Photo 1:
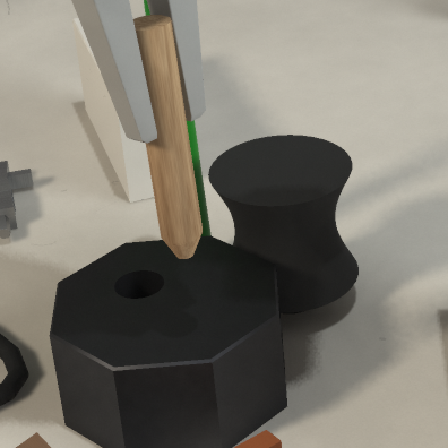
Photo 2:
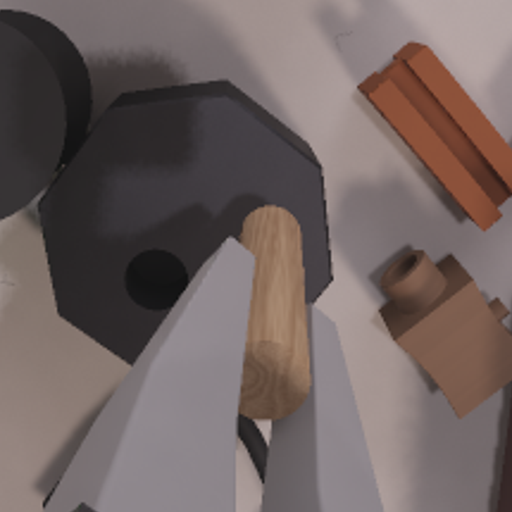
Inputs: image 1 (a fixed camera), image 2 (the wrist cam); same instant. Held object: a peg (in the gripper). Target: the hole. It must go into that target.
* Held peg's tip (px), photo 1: x=185, y=255
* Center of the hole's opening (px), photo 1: x=139, y=284
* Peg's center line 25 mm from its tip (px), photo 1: x=173, y=180
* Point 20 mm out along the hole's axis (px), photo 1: x=131, y=231
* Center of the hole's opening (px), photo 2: x=156, y=280
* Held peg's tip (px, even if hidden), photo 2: x=271, y=224
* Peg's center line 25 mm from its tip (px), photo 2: x=269, y=263
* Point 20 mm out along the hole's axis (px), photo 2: x=150, y=307
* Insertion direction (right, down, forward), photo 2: [-0.10, -0.33, 0.94]
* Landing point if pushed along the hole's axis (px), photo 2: x=264, y=195
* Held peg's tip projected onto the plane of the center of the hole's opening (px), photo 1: x=194, y=332
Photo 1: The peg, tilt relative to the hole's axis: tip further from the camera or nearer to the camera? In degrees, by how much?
4 degrees nearer
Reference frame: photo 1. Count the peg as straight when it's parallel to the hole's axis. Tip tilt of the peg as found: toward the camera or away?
As found, the tip is tilted 4° toward the camera.
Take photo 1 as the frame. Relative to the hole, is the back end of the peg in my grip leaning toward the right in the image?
No
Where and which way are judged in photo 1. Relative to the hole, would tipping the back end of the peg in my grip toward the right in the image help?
Yes
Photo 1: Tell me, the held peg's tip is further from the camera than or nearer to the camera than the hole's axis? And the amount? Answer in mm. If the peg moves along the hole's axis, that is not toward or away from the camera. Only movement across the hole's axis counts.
31 mm nearer
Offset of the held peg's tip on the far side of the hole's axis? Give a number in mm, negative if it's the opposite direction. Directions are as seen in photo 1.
-31
